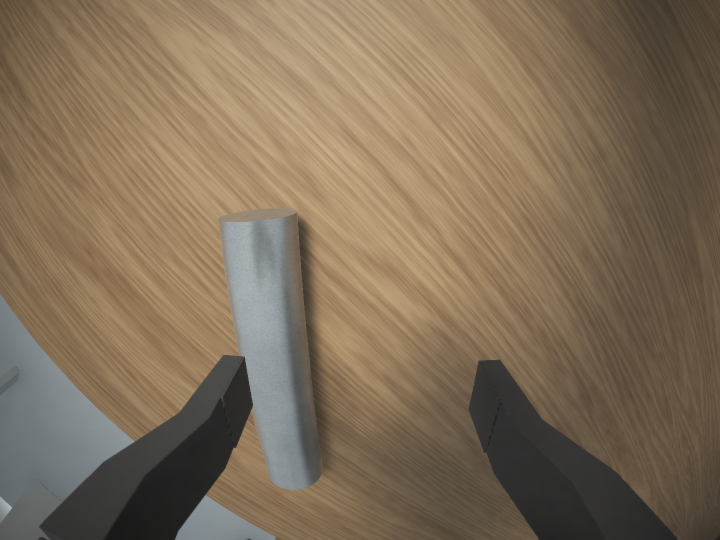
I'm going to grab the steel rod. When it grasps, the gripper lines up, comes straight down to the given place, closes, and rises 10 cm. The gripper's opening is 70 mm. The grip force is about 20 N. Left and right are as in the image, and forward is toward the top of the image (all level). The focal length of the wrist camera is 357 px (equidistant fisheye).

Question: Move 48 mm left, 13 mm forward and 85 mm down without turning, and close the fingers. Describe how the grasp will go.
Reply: It swings in the fingers, since they grip too far from its center of mass.

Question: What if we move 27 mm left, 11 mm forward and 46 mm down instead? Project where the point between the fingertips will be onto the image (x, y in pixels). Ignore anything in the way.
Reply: [297, 295]

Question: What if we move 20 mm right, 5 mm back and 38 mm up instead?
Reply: [446, 499]

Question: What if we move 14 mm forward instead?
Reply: [361, 347]

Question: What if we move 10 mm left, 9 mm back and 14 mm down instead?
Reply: [333, 383]

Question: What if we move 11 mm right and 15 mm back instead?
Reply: [393, 423]

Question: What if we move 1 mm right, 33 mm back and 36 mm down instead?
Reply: [364, 399]
